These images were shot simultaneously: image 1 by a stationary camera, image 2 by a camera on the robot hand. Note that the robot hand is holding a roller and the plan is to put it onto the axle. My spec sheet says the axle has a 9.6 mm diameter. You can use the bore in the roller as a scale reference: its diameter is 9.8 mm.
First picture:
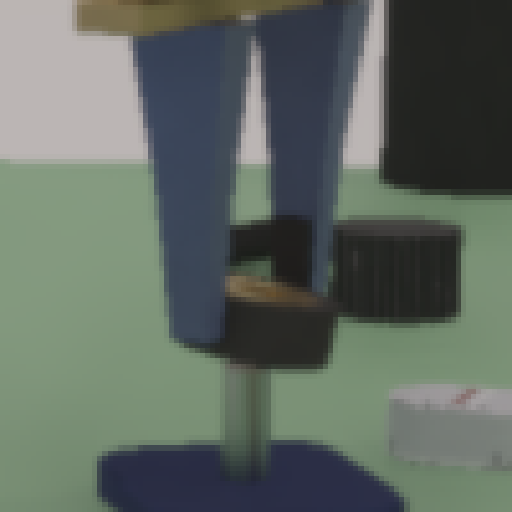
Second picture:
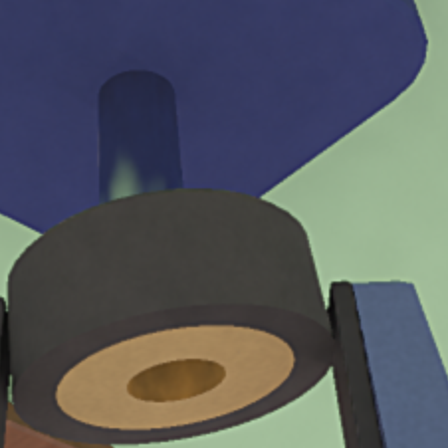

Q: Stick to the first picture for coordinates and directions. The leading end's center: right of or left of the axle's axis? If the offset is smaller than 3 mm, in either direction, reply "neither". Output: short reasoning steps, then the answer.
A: Leading end at (248, 350), axle at (247, 366)
Gap along the axis ≈ 2.8 mm
Pushed straight on, it lands at (248, 364)
Its miss has a component of 1.0 px right
Scale that way ≈ 5.1 px/mm
Offset = 1.0 / 5.1 = 0.2 mm
Final answer: neither
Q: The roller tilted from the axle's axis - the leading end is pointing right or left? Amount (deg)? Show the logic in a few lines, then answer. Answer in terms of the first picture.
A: Leading end at (248, 350)
10 mm back along its center line: (258, 301)
If it were straight, that would be at (250, 300)
The difference has a component of 8.6 px right
At about 5.12 px/mm, that's 8.6 / 5.12 = 1.7 mm
Its tail end leans asin(1.7 / 10) = 10° that way, so its leading end points left
Final answer: Left, 10 degrees
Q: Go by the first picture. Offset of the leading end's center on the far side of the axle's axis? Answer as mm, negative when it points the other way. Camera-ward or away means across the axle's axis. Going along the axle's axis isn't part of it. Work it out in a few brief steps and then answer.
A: The first picture: leading end at (248, 350), axle at (247, 366)
The second picture: leading end at (159, 266), axle at (144, 248)
Let g be the gap along the axis, d the offset away from the first picture's camera, and s the offset to the right in the first picture
s ≈ 0.2 mm
In the first picture it looks 3.1 mm out along the axis: 0.98 g + 0.2 d = 3.1
In the second picture it looks 1.5 mm across the axis (right is positive): 0.88 d + 0.48 s = 1.5
Solving: g = 2.8 mm, d = 1.6 mm
Final answer: 1.6
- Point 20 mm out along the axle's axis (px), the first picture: (249, 265)
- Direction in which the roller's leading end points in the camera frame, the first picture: [-0.19, 0.96, 0.18]
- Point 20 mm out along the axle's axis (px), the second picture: (153, 426)
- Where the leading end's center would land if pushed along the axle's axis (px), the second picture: (157, 243)
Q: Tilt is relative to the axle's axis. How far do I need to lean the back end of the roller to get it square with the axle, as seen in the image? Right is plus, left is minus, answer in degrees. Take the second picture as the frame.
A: -5°
